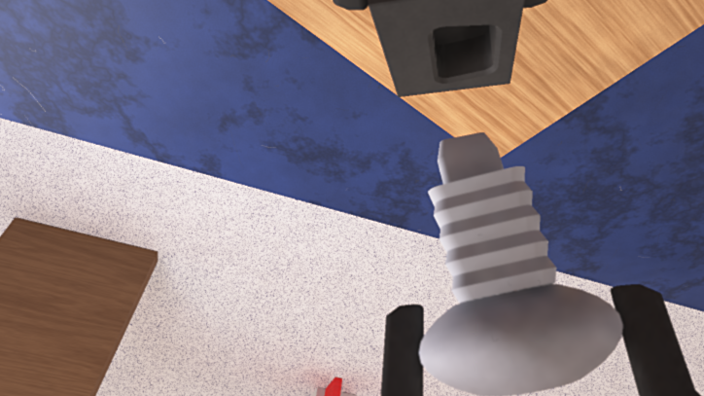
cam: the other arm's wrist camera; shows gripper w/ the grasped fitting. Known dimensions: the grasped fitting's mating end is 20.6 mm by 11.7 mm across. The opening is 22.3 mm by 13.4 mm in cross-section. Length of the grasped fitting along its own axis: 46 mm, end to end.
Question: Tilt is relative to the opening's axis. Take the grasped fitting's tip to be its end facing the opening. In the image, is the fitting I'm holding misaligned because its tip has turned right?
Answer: No

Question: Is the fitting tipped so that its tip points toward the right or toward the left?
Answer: Its tip points toward the left.

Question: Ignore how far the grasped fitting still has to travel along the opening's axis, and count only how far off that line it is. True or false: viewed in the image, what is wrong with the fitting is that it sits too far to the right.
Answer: False

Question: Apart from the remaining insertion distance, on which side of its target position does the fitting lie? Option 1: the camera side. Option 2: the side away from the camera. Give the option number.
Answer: 1

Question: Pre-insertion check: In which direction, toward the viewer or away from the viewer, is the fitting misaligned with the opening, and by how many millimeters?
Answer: Toward the viewer, 1 mm

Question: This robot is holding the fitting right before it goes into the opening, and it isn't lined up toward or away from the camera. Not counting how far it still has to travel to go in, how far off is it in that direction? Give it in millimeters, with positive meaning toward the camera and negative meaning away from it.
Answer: +1 mm
